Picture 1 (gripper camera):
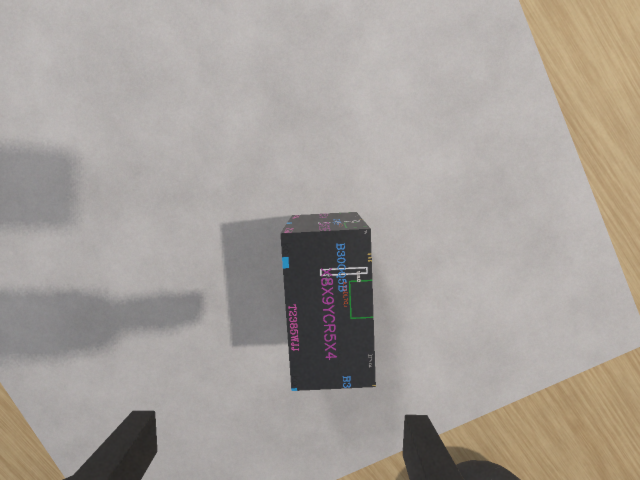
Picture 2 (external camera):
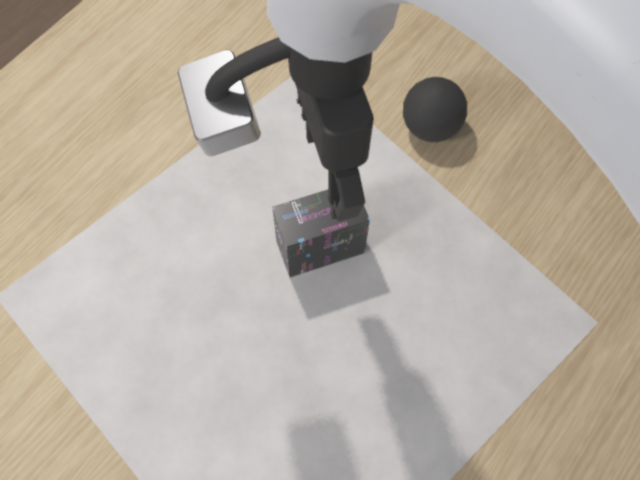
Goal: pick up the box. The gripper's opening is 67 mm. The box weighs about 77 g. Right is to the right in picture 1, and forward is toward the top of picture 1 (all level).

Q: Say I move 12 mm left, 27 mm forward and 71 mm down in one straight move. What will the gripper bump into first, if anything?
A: Nothing
